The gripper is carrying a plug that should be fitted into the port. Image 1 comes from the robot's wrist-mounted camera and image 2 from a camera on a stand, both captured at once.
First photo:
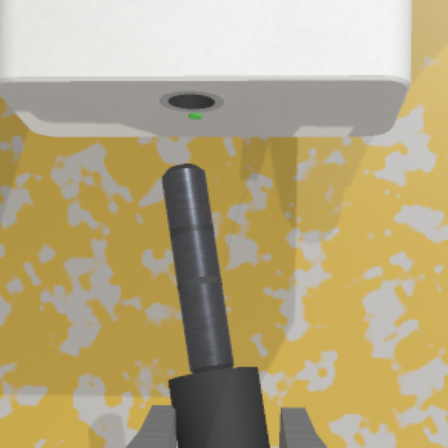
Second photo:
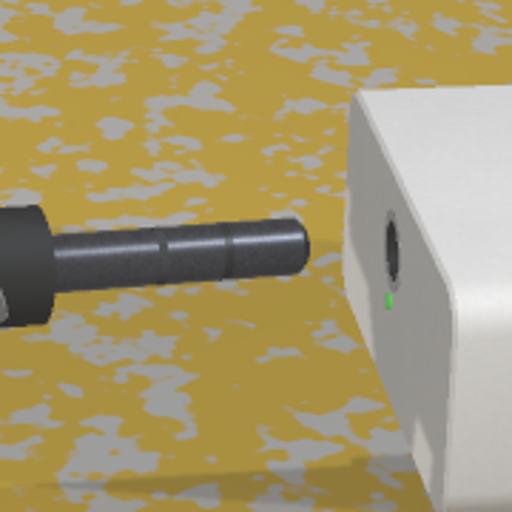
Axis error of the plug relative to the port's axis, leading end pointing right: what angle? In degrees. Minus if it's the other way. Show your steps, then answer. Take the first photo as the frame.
Leading end at (182, 169)
30 mm back along its center line: (213, 374)
If it were straight, that would be at (179, 377)
The difference has a component of 33.5 px right
At about 7.03 px/mm, that's 33.5 / 7.03 = 4.8 mm
Its back end leans asin(4.8 / 30) = 9° that way, so its leading end points left
Answer: -9

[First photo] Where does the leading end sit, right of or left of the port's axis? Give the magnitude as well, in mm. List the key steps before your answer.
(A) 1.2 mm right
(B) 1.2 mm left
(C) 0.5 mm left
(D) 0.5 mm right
Leading end at (182, 169), port at (191, 101)
Gap along the axis ≈ 9.9 mm
Pushed straight in, it lands at (183, 100)
Its miss has a component of 8.3 px left
Scale that way ≈ 6.97 px/mm
Offset = 8.3 / 6.97 = 1.2 mm
Answer: B

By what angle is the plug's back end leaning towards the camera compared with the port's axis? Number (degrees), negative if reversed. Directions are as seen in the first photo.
4
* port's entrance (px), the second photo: (392, 251)
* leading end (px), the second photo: (303, 245)
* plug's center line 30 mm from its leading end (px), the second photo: (39, 264)
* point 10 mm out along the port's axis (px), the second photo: (303, 255)
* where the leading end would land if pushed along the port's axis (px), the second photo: (390, 241)

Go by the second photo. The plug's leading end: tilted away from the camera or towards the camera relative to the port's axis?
away
